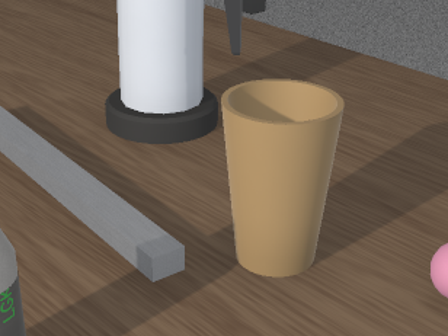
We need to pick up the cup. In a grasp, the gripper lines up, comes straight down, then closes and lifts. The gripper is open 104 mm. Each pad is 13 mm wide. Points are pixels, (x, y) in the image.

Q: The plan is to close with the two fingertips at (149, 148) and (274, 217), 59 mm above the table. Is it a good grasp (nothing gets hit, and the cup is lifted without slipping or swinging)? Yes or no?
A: No
